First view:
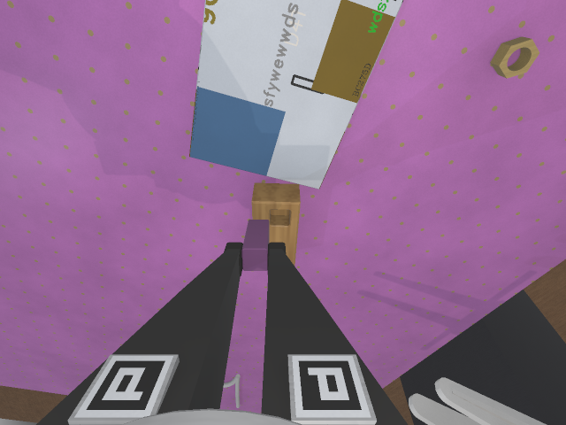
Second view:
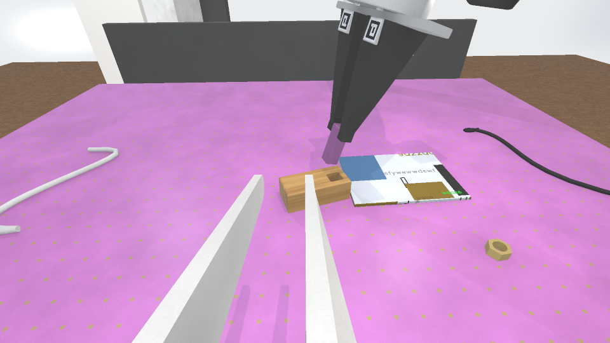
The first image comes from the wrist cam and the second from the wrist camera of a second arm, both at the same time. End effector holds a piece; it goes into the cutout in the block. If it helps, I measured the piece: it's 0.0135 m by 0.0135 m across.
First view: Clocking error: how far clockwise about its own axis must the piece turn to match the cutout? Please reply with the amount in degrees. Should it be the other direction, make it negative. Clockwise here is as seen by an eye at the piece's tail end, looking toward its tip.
1

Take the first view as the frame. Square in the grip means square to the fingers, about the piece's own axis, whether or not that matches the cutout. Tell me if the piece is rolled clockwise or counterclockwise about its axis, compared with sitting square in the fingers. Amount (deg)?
0 degrees

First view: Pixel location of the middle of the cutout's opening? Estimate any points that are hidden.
(279, 218)

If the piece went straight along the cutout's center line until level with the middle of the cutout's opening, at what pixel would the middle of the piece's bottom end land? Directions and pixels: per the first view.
(259, 218)

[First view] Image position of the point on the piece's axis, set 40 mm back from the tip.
(255, 260)

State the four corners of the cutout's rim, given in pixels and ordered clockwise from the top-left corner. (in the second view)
(325, 173), (337, 171), (343, 178), (331, 181)

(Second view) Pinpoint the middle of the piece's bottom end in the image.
(329, 161)

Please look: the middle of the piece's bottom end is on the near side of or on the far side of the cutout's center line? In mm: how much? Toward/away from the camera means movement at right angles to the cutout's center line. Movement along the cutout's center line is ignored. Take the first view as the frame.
Far side, 1.2 mm

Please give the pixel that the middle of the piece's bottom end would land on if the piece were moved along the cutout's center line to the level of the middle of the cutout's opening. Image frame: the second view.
(328, 169)

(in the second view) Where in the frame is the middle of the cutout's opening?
(334, 176)

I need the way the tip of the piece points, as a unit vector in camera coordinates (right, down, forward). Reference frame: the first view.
[0.00, -0.36, 0.93]

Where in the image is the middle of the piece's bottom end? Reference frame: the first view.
(258, 228)

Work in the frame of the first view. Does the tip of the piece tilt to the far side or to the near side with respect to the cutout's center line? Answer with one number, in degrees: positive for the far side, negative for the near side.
17

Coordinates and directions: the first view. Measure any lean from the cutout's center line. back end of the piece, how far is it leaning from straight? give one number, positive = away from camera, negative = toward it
-17°

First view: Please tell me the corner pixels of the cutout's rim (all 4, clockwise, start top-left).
(269, 209), (290, 210), (289, 226), (269, 225)

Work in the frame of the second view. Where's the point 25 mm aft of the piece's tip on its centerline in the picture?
(337, 139)
